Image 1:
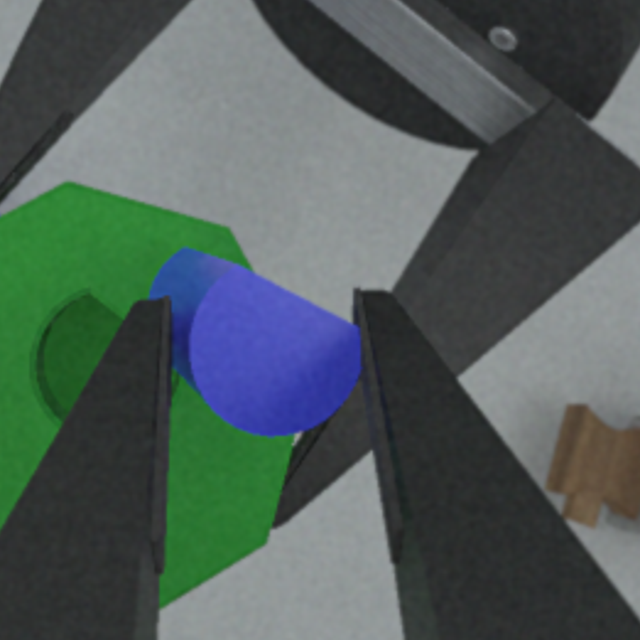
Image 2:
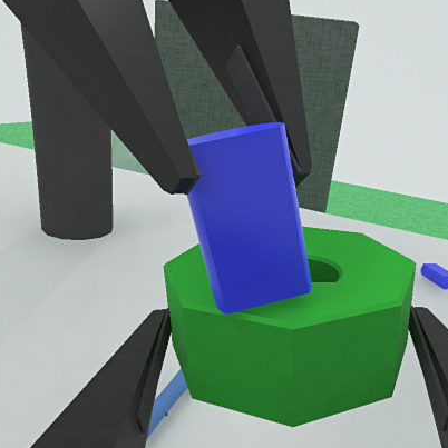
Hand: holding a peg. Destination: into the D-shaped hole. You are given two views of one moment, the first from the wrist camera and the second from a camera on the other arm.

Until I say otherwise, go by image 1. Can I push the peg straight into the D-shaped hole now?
No. Tilt the peg's tail end 8° left and 6° up in the image, pivoting on its tip. Roll it 12° clockwise, as seen from its tail end. Move the peg 1.38 cm left and 0.69 cm down in the image. Then slide it straight in.
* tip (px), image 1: [217, 309]
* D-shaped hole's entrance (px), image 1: [109, 363]
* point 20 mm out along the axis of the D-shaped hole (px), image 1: [104, 376]
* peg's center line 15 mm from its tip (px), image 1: [245, 325]
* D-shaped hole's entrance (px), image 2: [296, 270]
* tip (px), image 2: [263, 292]
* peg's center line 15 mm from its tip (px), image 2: [247, 216]
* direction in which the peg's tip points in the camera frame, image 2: [0.18, 0.91, 0.36]
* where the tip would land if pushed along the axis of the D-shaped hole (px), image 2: [263, 300]
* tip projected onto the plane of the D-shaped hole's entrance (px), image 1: [216, 309]
